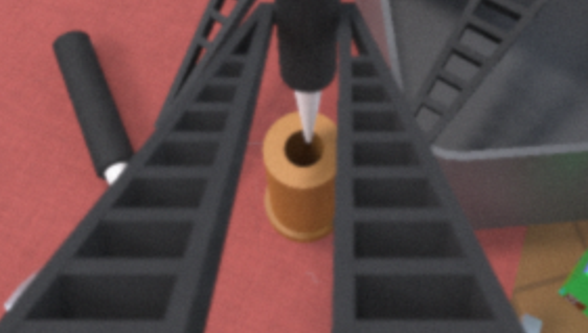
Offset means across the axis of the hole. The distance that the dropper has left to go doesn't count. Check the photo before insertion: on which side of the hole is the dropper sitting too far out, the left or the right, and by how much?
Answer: The right, 1.5 mm
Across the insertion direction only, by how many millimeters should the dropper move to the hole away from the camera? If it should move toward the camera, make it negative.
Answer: -2.9 mm
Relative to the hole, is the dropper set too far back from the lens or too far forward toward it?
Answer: Too far back from the lens, 2.9 mm.
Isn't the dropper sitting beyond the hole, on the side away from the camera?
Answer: Yes
